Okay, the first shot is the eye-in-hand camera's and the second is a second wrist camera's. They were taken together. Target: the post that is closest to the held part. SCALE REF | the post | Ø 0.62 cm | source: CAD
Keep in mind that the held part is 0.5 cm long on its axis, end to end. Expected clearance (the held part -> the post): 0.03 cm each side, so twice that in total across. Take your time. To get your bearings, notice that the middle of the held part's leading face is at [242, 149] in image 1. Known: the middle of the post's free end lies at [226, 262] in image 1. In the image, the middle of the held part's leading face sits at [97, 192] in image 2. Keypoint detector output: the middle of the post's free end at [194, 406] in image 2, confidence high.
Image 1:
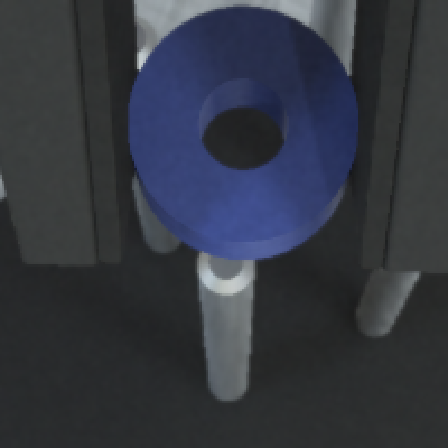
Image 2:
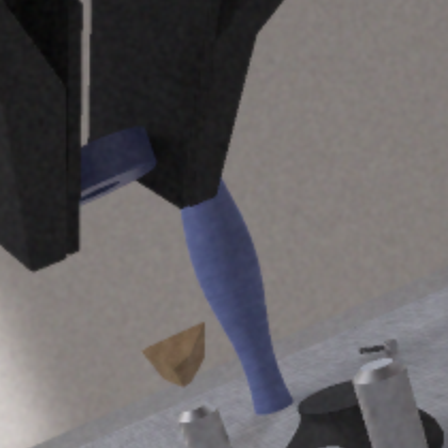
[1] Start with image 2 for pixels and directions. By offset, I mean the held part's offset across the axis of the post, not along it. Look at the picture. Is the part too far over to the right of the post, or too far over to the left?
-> left
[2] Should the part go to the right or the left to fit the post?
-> It should go to the right.
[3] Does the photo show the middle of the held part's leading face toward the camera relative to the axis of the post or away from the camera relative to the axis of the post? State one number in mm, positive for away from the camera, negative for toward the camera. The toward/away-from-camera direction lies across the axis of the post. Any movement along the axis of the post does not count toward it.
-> 0.3
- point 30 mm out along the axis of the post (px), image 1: [223, 144]
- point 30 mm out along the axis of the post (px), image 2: [118, 205]
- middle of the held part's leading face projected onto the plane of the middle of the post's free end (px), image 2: [180, 410]
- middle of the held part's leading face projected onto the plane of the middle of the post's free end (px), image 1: [240, 276]
